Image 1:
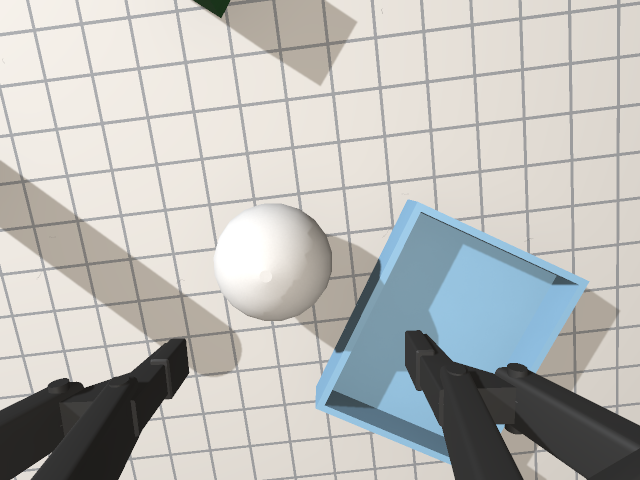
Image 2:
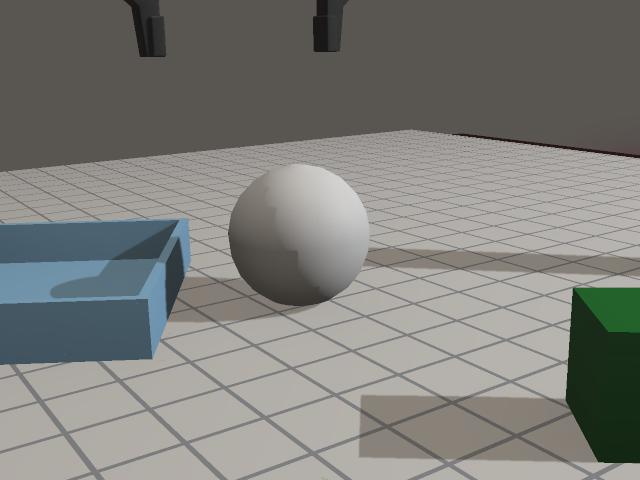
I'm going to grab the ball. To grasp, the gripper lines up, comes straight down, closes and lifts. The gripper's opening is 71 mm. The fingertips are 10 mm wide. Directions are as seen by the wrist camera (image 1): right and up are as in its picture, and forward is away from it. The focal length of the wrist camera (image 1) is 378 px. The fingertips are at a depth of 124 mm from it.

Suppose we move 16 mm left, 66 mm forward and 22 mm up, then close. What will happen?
It's held firmly, and lifts cleanly.

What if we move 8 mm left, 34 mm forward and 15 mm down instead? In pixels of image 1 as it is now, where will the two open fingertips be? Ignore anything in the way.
[196, 367] and [366, 361]

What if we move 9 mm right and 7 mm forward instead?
[220, 349] and [425, 342]
